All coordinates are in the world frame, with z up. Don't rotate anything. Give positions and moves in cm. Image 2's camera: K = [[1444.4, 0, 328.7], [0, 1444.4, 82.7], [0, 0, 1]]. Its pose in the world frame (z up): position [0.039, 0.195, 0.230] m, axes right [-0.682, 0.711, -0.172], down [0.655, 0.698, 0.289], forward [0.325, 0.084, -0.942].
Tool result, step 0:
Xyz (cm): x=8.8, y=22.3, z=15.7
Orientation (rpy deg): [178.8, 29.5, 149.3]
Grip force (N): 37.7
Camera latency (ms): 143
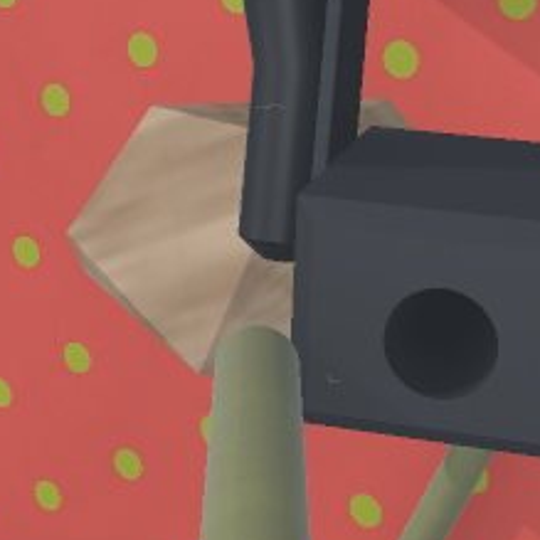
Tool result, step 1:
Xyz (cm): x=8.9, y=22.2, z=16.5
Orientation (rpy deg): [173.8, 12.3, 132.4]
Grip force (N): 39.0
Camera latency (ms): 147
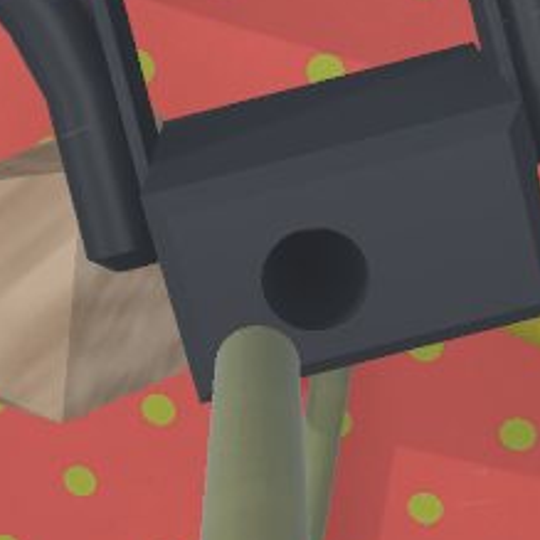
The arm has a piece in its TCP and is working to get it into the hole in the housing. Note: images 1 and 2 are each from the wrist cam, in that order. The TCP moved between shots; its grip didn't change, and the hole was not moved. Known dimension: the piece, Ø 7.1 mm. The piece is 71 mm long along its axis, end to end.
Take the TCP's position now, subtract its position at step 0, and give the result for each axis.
x=0.1, y=-0.1, z=0.8
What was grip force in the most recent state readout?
39.0 N
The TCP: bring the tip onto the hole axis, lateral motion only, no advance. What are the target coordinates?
x=8.2, y=22.2, z=16.3
